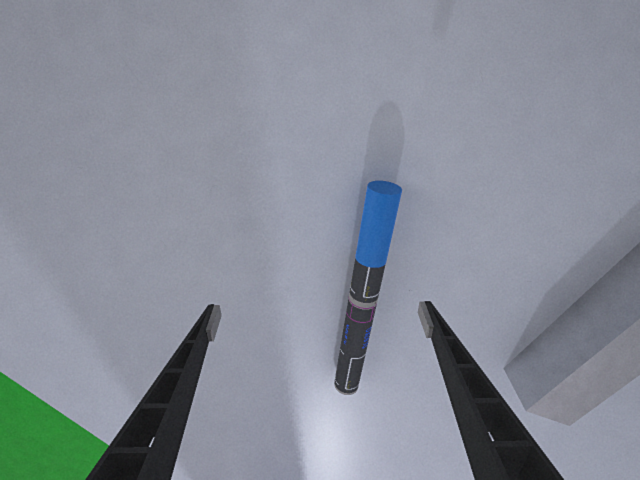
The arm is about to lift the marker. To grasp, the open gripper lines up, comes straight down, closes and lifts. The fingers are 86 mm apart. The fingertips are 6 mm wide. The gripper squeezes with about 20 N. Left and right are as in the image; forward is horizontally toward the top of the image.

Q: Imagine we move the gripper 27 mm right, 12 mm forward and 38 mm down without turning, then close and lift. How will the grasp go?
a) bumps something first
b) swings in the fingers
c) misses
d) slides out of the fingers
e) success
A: e

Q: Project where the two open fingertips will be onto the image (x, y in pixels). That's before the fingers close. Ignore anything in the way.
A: [286, 240] and [456, 238]

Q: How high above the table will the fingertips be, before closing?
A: 7 mm

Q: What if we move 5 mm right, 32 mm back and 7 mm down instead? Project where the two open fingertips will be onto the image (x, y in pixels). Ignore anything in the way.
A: [242, 349] and [416, 347]

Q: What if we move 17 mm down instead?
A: [228, 286] and [410, 283]
